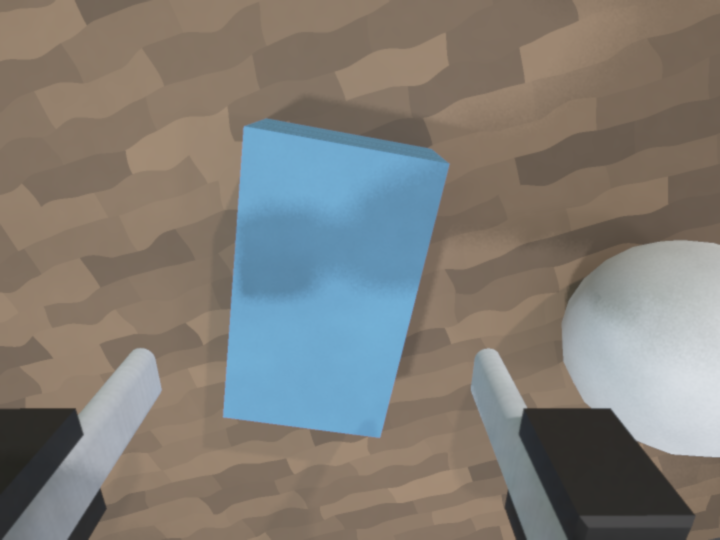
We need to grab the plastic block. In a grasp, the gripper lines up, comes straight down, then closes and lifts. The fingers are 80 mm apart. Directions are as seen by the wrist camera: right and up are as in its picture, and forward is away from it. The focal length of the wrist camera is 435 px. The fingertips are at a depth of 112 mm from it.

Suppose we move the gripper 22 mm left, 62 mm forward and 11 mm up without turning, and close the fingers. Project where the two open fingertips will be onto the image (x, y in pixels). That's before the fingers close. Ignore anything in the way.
[175, 307] and [375, 307]

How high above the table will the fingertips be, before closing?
12 mm

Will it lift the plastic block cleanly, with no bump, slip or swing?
No.

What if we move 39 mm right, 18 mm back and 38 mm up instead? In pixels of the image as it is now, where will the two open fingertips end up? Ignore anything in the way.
[301, 215] and [670, 216]

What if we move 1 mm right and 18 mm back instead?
[128, 389] and [497, 389]
